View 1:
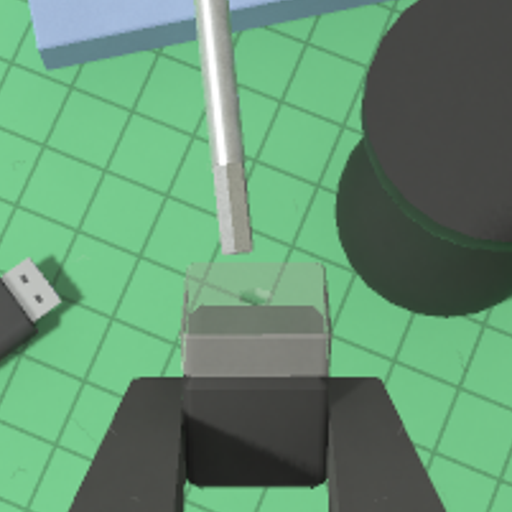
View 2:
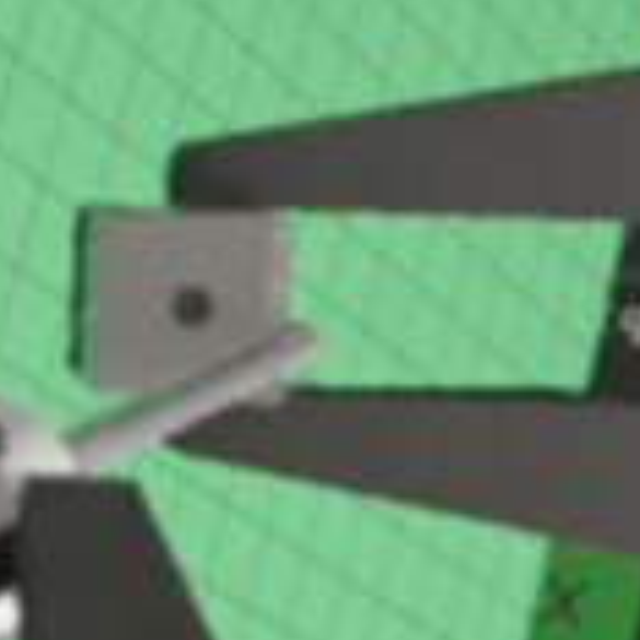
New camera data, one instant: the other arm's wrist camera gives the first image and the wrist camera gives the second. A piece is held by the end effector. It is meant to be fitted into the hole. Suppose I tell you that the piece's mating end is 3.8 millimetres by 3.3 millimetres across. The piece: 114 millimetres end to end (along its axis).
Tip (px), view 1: [238, 253]
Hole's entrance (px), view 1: [255, 296]
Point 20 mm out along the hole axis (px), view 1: [255, 143]
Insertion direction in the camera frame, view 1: [0.02, 0.85, 0.53]
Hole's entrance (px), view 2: [191, 306]
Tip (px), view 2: [300, 338]
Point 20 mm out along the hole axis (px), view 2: [225, 321]
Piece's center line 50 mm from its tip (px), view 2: [91, 444]
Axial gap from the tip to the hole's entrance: 10.3 mm
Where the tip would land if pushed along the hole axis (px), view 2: [279, 330]
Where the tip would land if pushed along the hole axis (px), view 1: [239, 332]
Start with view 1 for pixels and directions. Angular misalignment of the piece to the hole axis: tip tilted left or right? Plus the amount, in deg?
Right, 6 degrees
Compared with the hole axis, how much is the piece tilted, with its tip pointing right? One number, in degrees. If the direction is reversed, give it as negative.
6
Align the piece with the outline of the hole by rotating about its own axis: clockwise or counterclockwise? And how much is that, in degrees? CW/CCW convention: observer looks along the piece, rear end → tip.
Hard to tell from this view: probably between 20 degrees clockwise and 12 degrees counterclockwise. I'd look again from closer, or from another side.
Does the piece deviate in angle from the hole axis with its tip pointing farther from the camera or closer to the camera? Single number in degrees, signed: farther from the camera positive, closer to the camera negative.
-28
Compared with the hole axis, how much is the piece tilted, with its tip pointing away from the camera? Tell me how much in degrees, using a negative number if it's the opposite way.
-28
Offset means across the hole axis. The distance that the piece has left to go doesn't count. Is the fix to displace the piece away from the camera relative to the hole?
Yes
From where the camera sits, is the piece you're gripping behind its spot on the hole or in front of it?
In front
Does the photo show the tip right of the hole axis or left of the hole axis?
Left
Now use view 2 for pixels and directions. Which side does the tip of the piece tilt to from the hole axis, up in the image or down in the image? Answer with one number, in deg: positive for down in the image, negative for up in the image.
-5
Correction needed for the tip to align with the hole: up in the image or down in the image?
Up
